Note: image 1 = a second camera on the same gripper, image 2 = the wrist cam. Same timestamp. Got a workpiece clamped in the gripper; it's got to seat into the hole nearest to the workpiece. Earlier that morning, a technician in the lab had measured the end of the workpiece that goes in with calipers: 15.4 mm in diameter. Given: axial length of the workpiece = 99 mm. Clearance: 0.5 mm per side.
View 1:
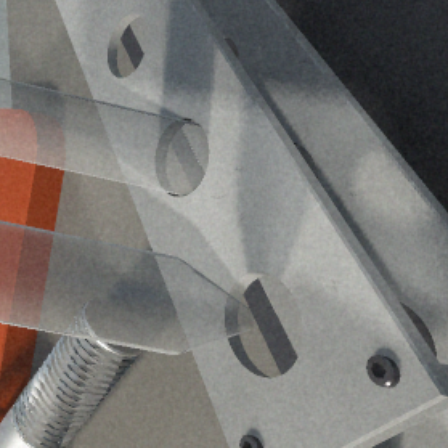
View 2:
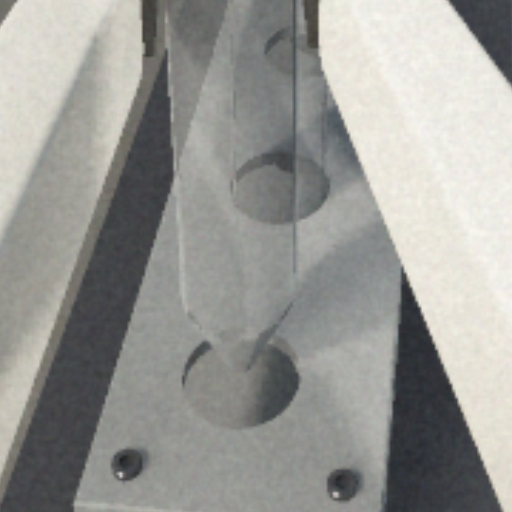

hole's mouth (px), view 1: (261, 323)
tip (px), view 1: (245, 318)
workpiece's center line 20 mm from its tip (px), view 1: (136, 297)
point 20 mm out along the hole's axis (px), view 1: (152, 302)
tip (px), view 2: (241, 360)
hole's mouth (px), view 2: (241, 375)
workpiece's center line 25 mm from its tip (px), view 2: (237, 228)
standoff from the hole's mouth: 2.6 mm
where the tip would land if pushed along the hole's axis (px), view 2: (241, 373)
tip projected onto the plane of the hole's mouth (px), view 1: (259, 321)

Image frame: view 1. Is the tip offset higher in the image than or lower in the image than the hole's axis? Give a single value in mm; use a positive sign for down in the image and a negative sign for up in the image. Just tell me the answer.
-0.3
